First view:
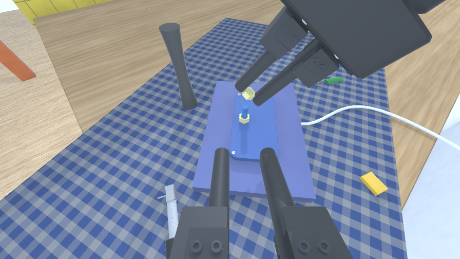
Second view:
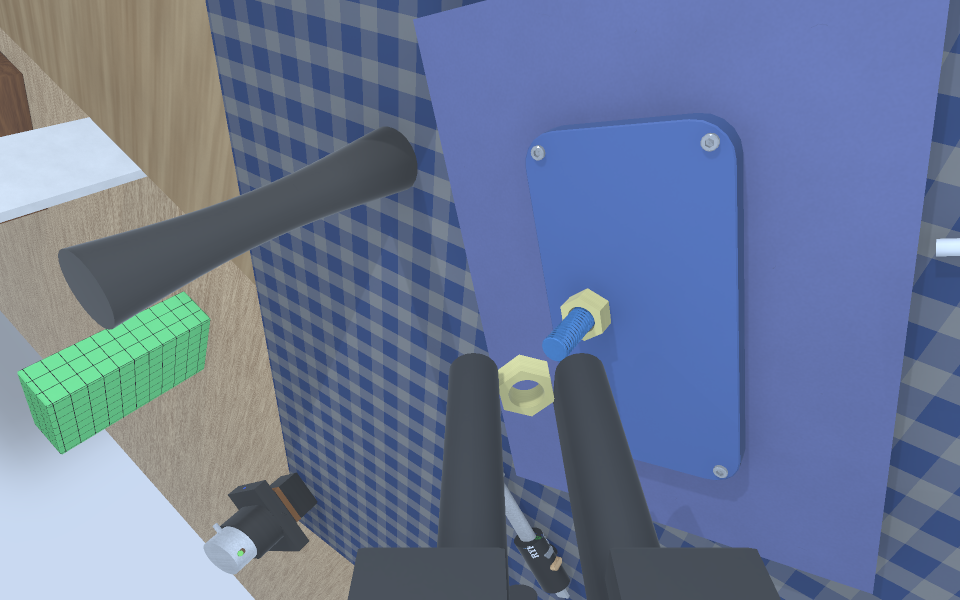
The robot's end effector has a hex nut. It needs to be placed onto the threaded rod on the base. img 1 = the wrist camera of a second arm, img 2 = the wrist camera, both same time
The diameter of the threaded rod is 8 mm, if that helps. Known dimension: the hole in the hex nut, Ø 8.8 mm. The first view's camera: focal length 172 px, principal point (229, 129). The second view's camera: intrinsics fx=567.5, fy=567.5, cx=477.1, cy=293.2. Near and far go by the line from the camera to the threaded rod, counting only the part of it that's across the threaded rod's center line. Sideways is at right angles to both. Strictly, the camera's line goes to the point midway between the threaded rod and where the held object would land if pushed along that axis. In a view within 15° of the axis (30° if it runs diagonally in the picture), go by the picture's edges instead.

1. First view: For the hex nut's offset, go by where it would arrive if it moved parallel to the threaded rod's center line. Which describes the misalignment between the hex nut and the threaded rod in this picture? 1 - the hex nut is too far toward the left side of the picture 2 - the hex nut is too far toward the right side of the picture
2
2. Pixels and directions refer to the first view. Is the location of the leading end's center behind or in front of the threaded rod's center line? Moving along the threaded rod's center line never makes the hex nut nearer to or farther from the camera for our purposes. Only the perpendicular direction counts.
Behind
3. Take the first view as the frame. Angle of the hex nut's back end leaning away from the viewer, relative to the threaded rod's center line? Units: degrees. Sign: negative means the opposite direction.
-6
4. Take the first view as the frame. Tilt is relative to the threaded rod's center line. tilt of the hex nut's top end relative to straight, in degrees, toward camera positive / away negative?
+6°
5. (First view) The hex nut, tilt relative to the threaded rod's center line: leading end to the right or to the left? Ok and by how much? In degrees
34 degrees left
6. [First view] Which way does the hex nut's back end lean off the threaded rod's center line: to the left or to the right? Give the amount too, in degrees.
34 degrees right
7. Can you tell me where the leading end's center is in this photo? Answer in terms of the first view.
(246, 95)
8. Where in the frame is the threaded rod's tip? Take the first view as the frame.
(245, 106)
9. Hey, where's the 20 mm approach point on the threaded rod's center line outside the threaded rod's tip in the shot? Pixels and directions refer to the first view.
(246, 94)
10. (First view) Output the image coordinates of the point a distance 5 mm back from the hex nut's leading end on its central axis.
(249, 92)
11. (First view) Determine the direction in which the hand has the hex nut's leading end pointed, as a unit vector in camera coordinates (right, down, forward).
[-0.53, 0.40, 0.75]
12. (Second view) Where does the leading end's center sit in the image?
(524, 376)
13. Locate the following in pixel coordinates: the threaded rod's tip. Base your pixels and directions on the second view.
(553, 349)
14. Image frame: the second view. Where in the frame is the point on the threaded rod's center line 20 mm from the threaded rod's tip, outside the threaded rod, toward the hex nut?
(517, 390)
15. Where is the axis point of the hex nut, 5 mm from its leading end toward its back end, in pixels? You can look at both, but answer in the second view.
(526, 389)
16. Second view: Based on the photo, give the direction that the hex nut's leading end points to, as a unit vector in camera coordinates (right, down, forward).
[0.00, -0.50, 0.86]
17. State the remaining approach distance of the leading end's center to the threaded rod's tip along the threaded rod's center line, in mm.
16.6 mm
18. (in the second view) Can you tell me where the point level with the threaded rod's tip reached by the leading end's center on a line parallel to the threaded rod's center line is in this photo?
(554, 343)
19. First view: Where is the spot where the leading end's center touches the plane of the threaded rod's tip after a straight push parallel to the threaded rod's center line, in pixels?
(245, 105)
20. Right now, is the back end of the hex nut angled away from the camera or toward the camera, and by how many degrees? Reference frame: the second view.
Toward the camera, 20 degrees
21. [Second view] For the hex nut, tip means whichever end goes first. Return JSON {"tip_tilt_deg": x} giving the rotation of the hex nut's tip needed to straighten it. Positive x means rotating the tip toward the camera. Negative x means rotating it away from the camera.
{"tip_tilt_deg": 20}
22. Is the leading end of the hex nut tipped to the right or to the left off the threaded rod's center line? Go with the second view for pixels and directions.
Left
